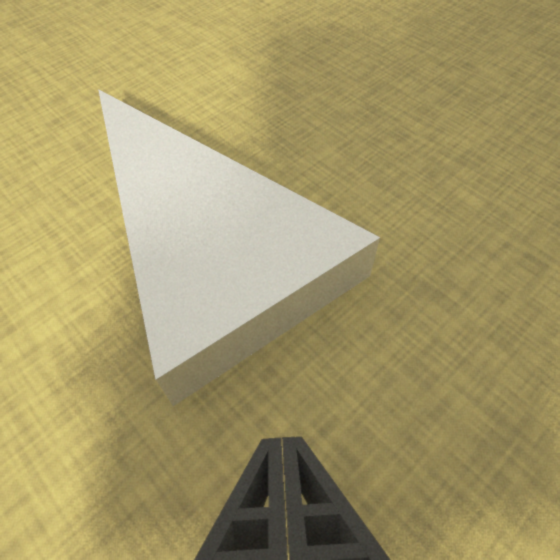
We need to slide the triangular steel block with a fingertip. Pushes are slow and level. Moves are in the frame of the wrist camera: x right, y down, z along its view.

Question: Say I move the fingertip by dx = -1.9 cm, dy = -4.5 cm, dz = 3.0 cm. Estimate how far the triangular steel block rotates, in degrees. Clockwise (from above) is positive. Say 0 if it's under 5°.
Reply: 0
